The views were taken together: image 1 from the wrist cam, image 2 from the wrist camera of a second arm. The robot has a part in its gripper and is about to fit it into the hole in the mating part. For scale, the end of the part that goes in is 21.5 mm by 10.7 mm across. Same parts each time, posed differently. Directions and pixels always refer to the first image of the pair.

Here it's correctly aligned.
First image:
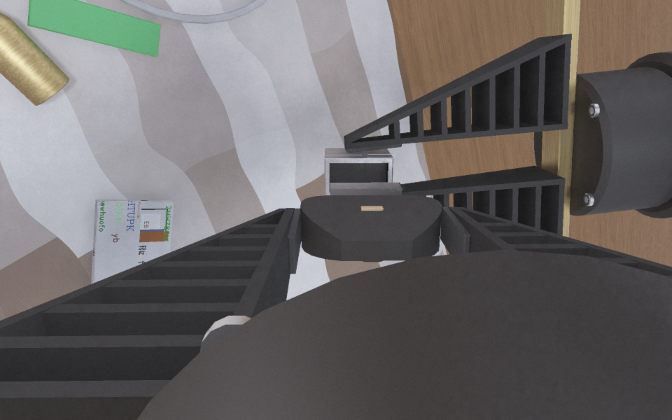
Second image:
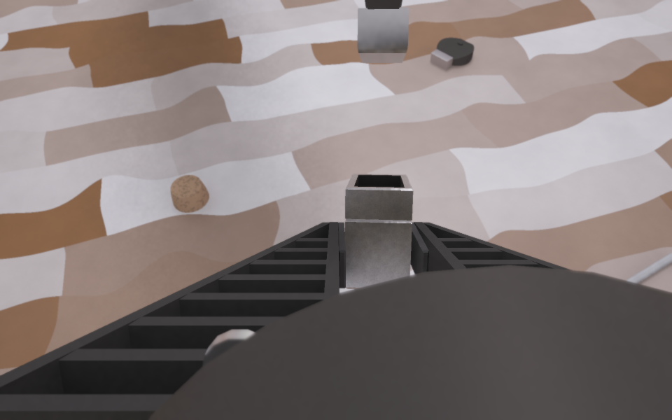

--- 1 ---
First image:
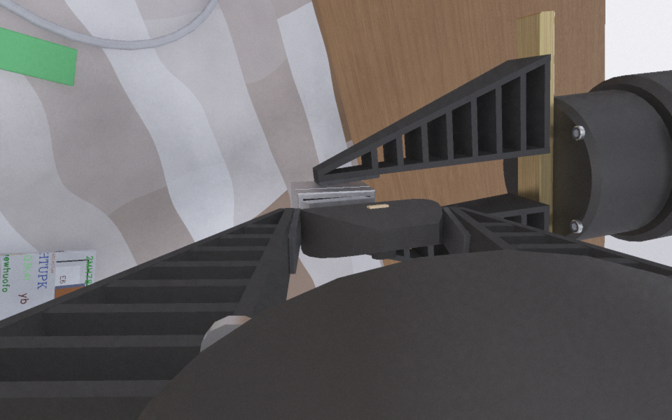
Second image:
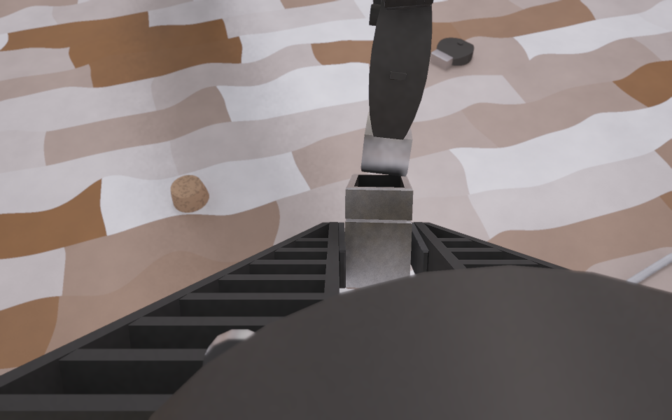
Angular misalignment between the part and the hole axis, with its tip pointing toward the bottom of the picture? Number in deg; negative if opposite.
6
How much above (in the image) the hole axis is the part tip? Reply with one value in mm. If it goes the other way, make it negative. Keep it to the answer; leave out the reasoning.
1.0
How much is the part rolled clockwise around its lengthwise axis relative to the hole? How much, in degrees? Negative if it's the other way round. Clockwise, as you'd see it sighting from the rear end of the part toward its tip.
0
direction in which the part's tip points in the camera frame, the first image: [-0.40, -0.10, 0.91]
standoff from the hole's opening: 4.8 mm

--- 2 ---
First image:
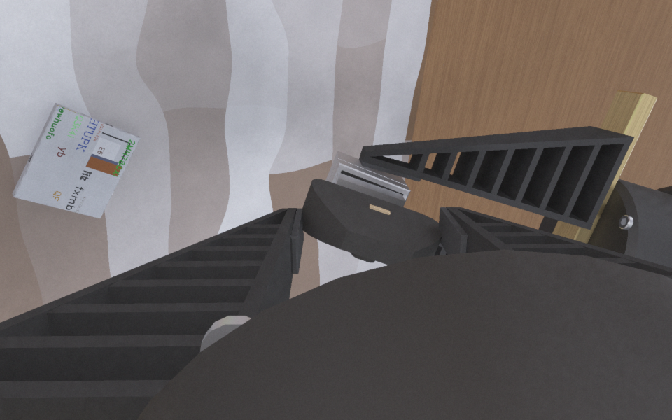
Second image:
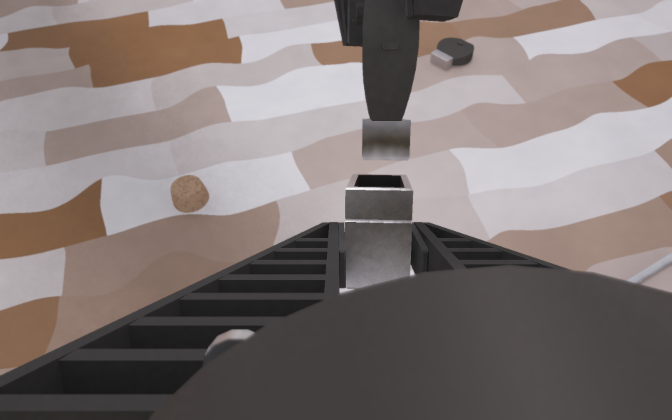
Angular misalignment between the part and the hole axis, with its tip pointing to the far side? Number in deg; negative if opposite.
0
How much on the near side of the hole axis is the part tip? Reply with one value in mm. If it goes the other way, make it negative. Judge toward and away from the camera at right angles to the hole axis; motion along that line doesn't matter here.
1.6
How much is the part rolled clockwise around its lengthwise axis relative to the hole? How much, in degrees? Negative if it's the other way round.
-2
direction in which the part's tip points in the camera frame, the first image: [-0.01, -0.29, 0.96]
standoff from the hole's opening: 5.8 mm

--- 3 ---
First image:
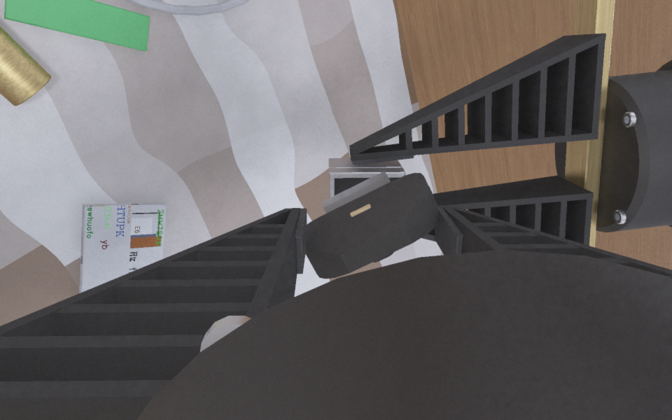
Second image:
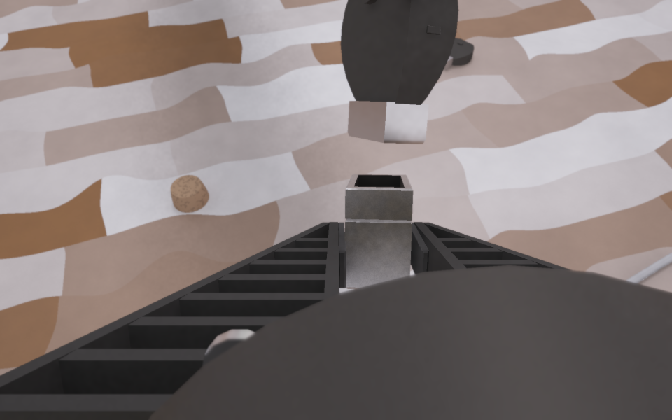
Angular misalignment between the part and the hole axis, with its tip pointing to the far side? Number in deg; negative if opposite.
3
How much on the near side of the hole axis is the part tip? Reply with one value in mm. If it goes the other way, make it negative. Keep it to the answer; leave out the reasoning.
1.5
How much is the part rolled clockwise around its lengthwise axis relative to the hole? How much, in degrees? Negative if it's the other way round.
-26
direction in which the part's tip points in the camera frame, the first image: [-0.03, -0.26, 0.96]
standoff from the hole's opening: 9.9 mm
